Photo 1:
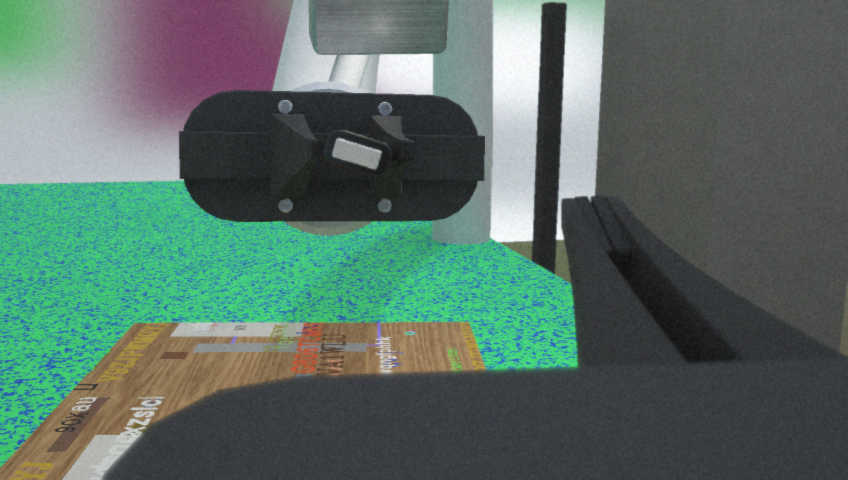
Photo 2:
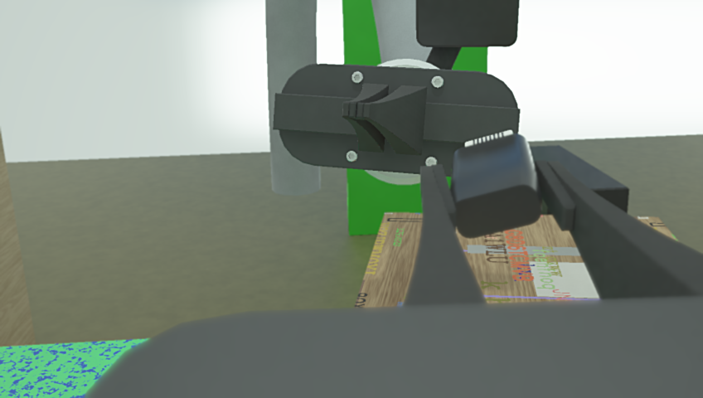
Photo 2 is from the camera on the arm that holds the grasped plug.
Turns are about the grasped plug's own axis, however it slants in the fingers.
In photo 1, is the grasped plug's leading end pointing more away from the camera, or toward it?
toward

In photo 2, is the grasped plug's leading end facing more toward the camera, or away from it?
away

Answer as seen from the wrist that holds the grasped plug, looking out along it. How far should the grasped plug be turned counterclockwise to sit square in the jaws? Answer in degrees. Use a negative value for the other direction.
-16.3
